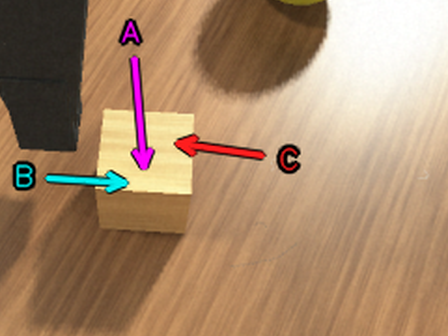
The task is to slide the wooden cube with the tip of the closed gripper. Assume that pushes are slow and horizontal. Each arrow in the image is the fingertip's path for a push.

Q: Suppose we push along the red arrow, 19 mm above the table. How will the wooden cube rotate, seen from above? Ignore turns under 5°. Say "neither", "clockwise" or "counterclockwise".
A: counterclockwise
